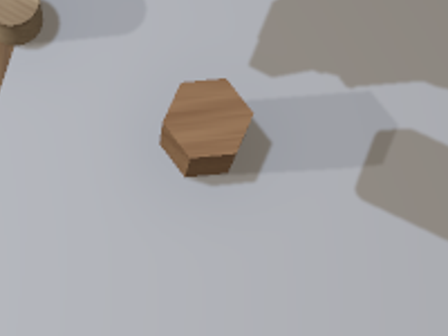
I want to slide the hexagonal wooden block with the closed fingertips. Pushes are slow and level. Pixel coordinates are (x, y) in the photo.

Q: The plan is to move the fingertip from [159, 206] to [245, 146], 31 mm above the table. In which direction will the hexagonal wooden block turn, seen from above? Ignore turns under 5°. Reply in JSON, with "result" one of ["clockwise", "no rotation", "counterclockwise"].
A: {"result": "counterclockwise"}
